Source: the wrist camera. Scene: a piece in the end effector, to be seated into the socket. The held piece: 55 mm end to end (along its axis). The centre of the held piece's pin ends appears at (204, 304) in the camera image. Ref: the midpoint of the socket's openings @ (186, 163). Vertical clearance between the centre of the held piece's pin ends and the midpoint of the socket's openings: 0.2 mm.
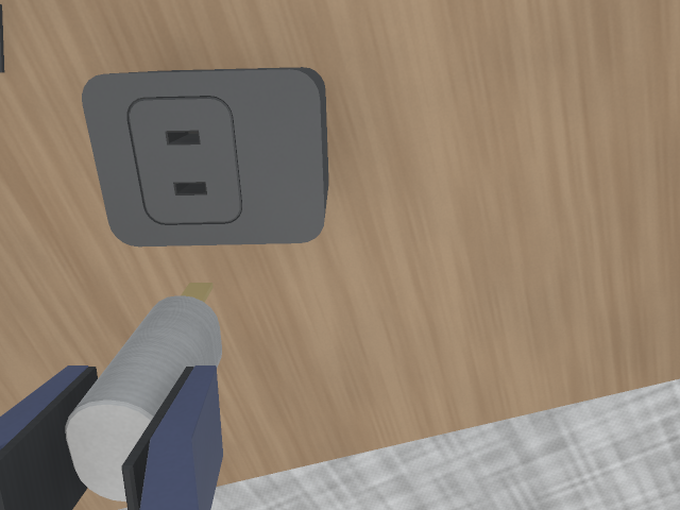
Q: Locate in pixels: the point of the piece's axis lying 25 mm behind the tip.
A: (175, 355)

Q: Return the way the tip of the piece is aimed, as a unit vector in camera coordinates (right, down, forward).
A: [0.00, -0.38, 0.93]

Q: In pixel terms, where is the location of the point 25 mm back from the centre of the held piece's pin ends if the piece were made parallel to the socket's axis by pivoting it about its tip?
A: (175, 355)

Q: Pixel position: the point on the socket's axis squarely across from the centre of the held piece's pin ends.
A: (186, 163)

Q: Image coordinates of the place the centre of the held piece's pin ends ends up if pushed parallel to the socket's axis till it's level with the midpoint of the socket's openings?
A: (204, 304)

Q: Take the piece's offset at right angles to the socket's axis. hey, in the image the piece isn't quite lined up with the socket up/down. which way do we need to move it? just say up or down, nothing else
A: up

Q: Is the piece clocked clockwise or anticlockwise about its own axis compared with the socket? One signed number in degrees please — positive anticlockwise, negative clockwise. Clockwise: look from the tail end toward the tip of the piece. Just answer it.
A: -1.3

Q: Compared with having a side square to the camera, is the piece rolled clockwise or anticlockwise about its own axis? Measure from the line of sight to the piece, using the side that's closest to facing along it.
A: anticlockwise
